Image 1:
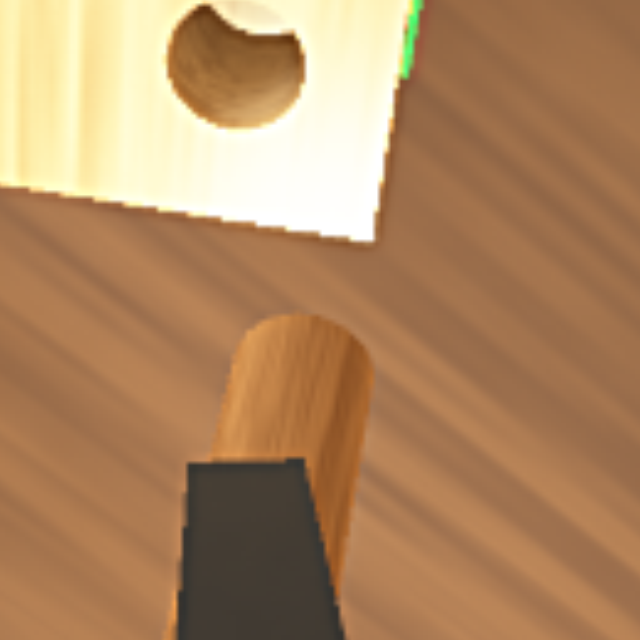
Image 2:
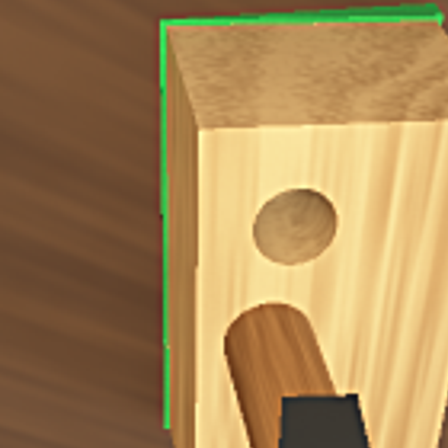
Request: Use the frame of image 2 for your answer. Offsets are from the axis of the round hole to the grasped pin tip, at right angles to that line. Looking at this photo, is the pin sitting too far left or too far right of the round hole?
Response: It's sitting too far left.
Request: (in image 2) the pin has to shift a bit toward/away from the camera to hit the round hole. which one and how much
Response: away, 8.5 mm
